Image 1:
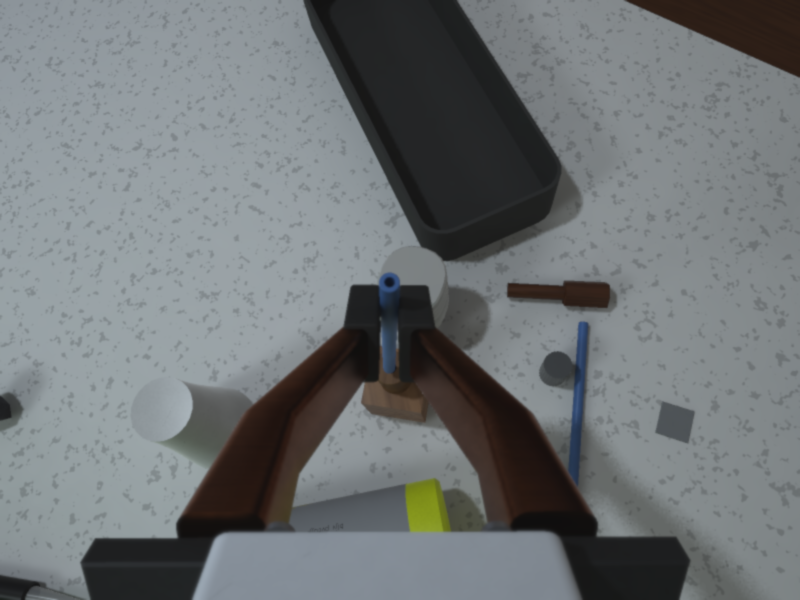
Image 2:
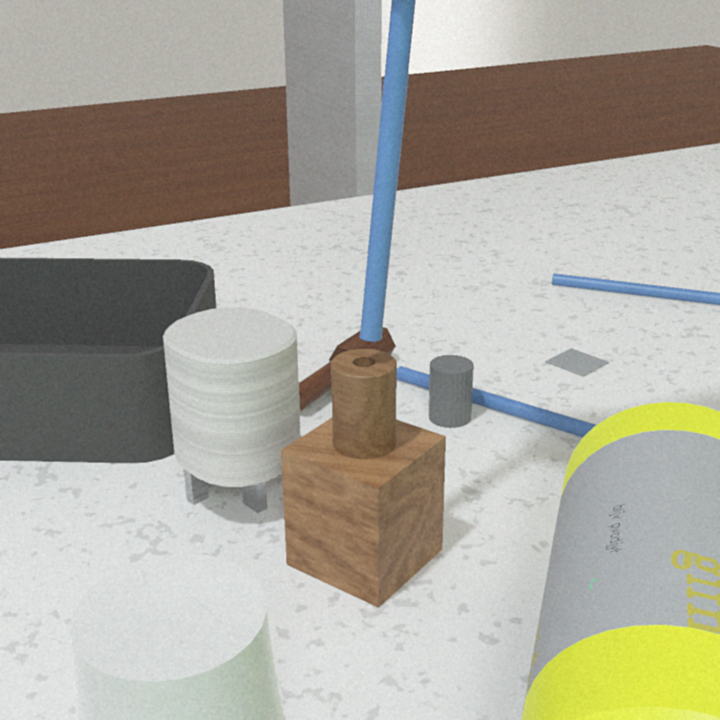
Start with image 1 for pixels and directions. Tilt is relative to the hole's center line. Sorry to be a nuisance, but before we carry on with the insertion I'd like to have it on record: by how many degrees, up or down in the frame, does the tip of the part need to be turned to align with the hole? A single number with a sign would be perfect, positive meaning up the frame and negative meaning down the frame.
-2.6°

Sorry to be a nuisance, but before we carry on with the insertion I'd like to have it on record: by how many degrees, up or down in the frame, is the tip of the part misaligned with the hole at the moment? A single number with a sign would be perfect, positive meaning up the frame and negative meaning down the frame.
+2.6°

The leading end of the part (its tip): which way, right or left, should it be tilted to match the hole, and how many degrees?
Right, 7.1°

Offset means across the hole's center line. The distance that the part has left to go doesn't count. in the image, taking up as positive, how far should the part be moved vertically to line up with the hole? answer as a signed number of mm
+1.9 mm
